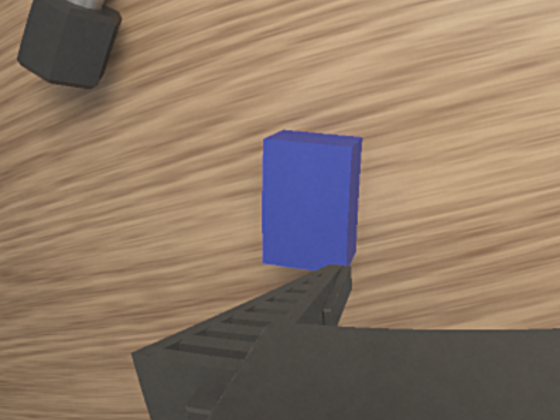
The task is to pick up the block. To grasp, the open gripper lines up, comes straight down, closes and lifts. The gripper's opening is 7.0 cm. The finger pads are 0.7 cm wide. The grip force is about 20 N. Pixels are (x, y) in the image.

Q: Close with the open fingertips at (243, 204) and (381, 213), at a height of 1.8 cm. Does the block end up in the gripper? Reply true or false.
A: true
